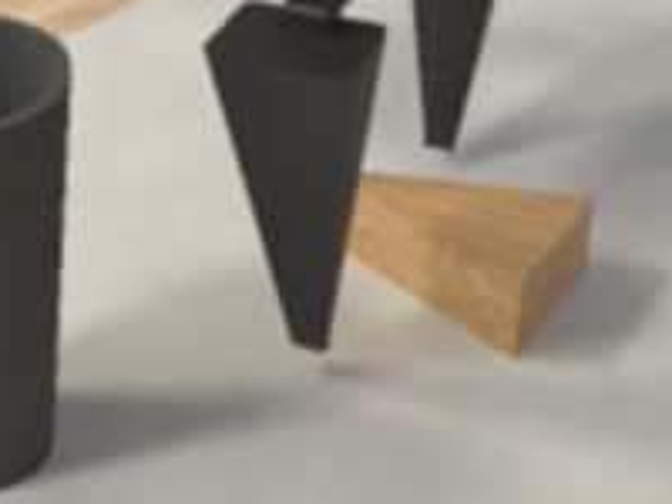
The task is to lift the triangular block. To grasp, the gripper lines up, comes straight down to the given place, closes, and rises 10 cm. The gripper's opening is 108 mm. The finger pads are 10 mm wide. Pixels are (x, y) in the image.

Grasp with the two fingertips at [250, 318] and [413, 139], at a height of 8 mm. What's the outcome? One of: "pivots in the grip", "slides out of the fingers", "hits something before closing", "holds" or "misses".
holds
